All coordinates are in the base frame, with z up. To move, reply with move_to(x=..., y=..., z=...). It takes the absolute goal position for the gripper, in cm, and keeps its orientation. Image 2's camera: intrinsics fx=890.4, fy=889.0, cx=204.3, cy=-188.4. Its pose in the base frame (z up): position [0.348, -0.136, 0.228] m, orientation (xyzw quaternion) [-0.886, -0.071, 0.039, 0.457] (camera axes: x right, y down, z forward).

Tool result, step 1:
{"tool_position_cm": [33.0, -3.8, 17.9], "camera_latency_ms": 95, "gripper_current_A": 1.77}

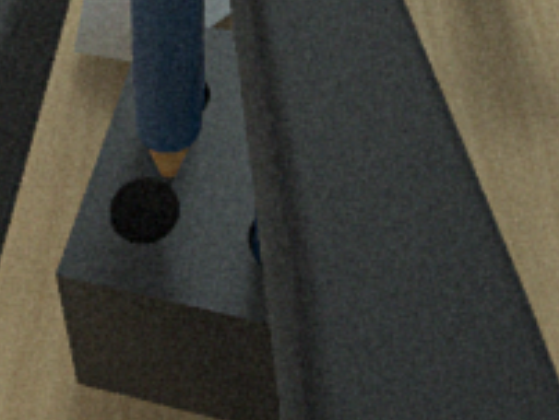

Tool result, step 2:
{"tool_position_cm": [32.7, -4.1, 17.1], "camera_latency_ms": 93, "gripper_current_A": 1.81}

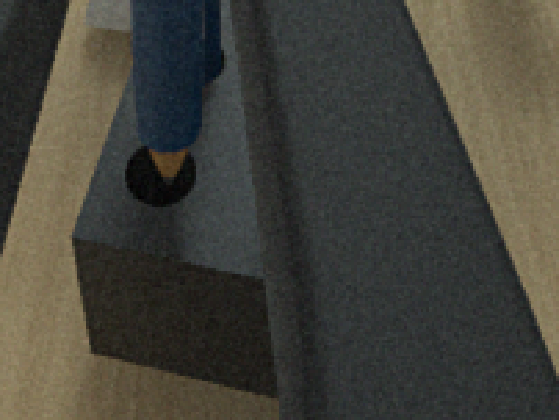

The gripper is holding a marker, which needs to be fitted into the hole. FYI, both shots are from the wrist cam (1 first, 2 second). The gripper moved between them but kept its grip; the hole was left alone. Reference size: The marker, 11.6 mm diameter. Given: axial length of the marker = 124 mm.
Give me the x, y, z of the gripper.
[32.7, -4.1, 17.1]

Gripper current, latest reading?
1.81 A
